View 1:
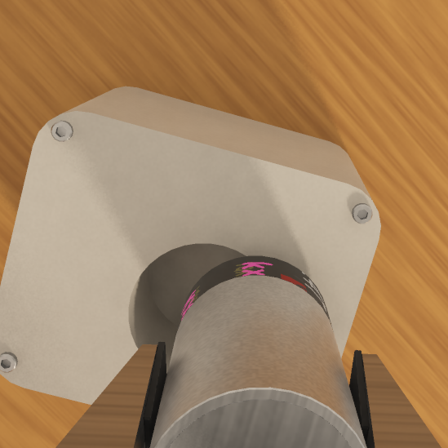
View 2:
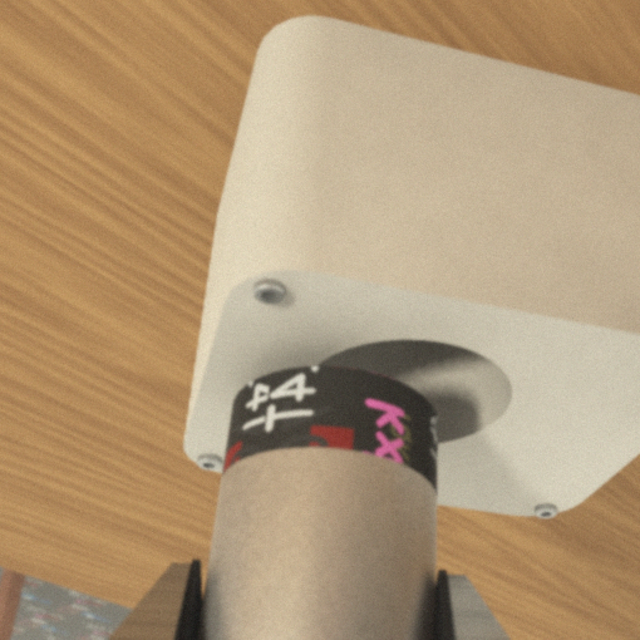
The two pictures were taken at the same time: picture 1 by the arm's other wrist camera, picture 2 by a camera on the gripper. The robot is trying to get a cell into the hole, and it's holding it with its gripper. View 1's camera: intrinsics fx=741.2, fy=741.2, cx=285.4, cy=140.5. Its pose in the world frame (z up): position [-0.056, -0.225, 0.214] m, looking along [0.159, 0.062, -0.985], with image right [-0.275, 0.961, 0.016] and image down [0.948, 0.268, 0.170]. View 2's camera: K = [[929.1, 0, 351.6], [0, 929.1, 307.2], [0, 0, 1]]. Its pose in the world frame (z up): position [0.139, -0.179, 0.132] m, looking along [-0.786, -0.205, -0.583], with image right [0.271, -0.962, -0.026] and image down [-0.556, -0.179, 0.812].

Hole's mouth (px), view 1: [204, 315]
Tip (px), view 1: [254, 327]
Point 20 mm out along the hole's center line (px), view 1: [194, 356]
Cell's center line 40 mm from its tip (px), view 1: [257, 421]
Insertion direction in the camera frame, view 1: [-0.02, -0.17, 0.99]
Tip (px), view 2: [334, 416]
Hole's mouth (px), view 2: [406, 397]
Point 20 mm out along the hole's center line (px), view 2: [407, 512]
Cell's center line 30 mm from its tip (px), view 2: [319, 604]
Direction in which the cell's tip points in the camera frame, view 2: [0.06, -0.82, 0.56]
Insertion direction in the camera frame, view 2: [0.03, -0.81, 0.58]
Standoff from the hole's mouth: 4 mm
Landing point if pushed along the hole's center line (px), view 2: [335, 393]
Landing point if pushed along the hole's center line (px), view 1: [255, 319]

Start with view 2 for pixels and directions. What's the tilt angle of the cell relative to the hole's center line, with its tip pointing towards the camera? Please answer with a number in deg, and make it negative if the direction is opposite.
1.3

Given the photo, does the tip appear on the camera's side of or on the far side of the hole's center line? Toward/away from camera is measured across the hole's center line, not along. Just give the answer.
Camera's side

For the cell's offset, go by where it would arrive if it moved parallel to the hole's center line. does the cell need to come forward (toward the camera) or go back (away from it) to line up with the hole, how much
back, 1 mm

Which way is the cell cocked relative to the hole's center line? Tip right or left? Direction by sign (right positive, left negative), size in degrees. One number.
2.1

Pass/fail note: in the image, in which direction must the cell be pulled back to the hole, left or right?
Right

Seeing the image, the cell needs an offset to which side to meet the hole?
The right
